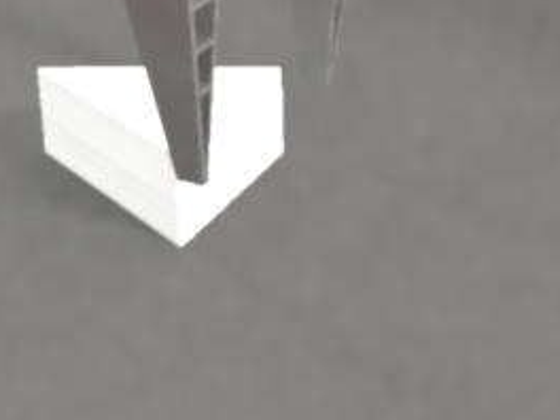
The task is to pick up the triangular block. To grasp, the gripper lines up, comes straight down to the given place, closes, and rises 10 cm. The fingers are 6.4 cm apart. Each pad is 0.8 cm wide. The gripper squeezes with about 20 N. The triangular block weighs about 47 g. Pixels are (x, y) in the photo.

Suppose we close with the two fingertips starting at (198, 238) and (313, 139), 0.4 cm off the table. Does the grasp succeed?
No.
